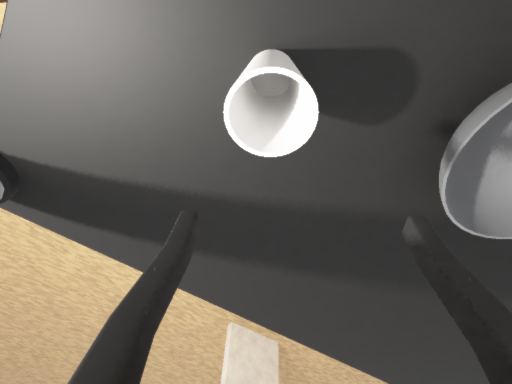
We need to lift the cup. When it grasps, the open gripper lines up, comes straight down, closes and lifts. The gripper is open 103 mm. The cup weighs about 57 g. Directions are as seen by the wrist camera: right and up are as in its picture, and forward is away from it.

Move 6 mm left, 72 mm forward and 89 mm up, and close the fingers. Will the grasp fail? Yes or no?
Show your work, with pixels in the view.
Open fingertips: [209, 94] and [346, 95]
Their height above the table: 74 mm
Way in: clear.
The fingers overlap it by 22 mm from their tips.
Width at the pads: 65 mm
Once gripped, the pads press on it about 10° from head-on.
Weight: about 57 g
Center of mass: [270, 92], 8 mm horizontally from the middle of where it's gripped
The pads can hold that.
Answer: No

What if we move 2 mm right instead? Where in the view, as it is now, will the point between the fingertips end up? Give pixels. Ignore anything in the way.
[304, 222]

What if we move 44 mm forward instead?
[289, 215]
